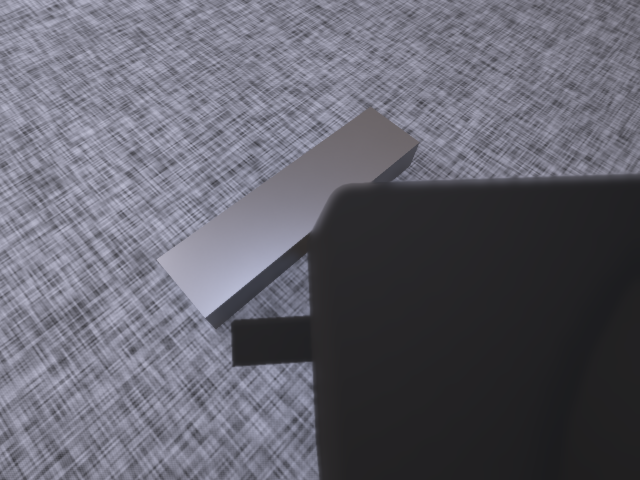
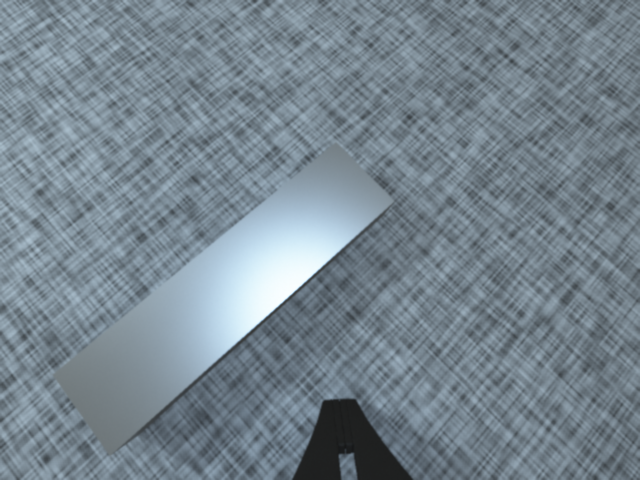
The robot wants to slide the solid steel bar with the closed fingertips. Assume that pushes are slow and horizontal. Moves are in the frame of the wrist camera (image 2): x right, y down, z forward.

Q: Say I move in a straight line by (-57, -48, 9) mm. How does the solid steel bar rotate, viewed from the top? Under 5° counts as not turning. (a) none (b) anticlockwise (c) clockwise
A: c
